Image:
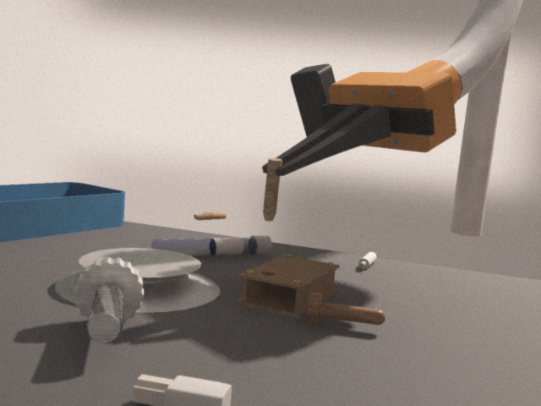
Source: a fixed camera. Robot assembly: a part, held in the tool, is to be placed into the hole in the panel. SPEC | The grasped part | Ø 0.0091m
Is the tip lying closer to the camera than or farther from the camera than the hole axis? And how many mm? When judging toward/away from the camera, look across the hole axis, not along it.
Can't tell exactly from this view: somewhere between 10 mm closer and 1 mm farther. A closer look or another angle would help.
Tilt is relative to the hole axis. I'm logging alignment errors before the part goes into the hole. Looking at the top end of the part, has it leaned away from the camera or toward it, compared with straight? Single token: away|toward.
toward
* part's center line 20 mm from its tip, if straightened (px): (271, 190)
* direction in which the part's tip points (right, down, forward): [-0.10, 0.96, 0.24]
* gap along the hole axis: 37 mm
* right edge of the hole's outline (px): (274, 273)
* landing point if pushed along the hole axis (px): (264, 273)
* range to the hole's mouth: 42.1 cm
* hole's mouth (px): (268, 273)
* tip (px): (268, 220)
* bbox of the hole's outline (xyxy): [261, 271, 274, 275]
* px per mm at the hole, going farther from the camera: 0.4
